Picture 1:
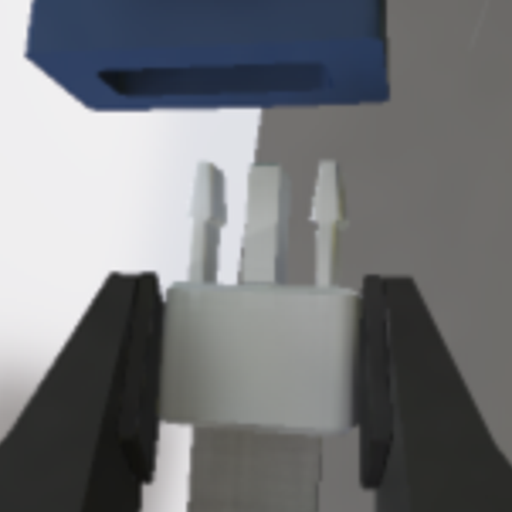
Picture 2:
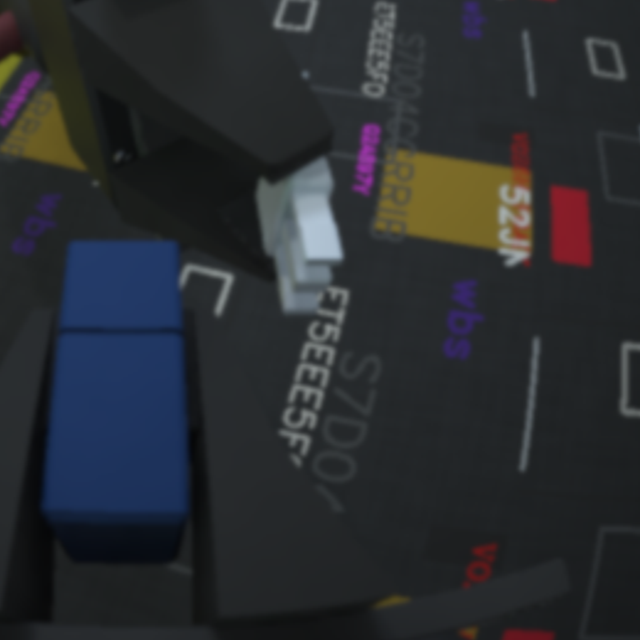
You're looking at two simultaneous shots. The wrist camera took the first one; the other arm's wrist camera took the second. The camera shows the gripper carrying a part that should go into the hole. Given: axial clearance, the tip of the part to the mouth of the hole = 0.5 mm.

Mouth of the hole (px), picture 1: x=215, y=80
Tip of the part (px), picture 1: x=270, y=167
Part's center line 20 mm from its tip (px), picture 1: x=262, y=317
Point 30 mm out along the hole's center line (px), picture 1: x=204, y=401
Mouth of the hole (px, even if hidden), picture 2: x=125, y=297
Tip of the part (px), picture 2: x=312, y=288
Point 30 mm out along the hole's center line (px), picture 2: x=128, y=185
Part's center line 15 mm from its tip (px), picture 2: x=299, y=227
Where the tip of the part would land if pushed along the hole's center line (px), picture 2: x=312, y=290
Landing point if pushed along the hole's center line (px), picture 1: x=270, y=164
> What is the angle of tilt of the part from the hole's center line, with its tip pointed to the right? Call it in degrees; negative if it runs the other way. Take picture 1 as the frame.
2
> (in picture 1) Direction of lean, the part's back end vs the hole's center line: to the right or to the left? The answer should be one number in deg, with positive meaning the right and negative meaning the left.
-2
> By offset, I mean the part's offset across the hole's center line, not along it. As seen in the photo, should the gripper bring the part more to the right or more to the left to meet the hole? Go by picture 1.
It should bring it more to the left.
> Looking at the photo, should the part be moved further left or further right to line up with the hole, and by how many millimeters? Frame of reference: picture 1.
Further left, 6.4 mm
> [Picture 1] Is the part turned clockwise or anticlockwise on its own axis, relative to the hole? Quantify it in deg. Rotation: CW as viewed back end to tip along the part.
3 degrees anticlockwise
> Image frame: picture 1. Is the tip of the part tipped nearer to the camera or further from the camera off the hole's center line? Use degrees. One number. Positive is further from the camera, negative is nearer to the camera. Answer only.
-1
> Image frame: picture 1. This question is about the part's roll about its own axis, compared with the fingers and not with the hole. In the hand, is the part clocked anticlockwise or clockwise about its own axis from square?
Anticlockwise
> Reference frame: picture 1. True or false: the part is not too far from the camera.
False
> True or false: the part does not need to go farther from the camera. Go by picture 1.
True
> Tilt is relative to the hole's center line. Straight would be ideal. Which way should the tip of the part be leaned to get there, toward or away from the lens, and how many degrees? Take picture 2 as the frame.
Toward the lens, 2°
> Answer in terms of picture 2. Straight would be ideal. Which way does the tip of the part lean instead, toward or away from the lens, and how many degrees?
Away from the lens, 2°
